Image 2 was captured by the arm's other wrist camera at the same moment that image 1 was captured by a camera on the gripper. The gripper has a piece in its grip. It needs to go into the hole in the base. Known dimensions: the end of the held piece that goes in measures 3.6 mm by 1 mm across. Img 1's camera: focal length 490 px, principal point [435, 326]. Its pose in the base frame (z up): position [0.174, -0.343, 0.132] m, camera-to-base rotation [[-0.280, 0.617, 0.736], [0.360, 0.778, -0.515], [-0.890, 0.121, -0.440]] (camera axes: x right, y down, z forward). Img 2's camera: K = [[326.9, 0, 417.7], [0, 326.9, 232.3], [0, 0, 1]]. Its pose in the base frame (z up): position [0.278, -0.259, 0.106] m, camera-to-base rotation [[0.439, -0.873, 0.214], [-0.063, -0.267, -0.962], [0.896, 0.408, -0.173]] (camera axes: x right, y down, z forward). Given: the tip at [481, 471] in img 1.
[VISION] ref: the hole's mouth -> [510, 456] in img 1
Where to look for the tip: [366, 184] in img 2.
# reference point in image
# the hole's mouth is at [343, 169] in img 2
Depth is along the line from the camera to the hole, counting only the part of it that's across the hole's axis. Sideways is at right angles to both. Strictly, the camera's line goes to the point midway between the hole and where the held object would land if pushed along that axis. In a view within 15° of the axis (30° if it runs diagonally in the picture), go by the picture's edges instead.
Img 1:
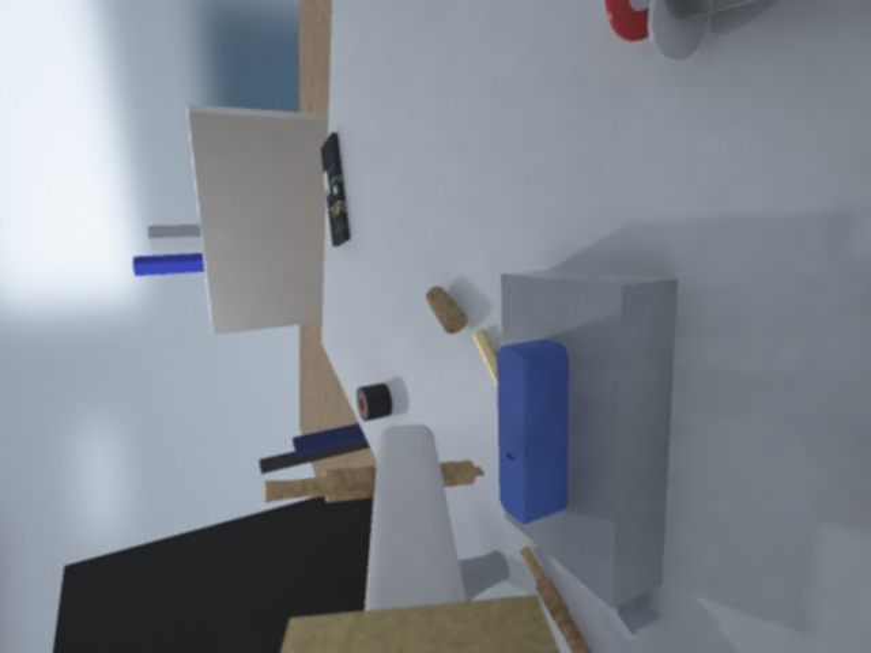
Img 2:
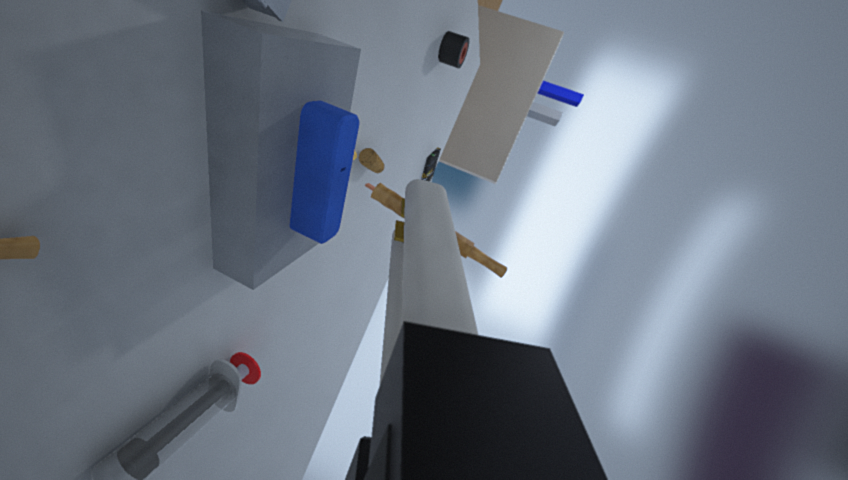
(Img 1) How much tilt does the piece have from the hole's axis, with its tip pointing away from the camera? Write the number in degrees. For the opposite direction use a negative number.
5

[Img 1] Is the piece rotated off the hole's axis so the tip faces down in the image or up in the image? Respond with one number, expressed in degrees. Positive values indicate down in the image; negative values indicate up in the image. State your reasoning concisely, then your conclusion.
Tip at [481, 471]
50 mm back along its center line: [328, 485]
If it were straight, that would be at [329, 516]
The difference has a component of 29.2 px up in the image
At about 3.76 px/mm, that's 29.2 / 3.76 = 7.8 mm
Its tail end leans asin(7.8 / 50) = 9° that way, so its tip points down in the image
Answer: 9
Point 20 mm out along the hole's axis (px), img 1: [459, 471]
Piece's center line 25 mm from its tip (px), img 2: [416, 216]
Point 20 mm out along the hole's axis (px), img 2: [383, 187]
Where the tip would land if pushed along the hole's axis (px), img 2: [338, 171]
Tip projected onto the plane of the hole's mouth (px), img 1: [517, 460]
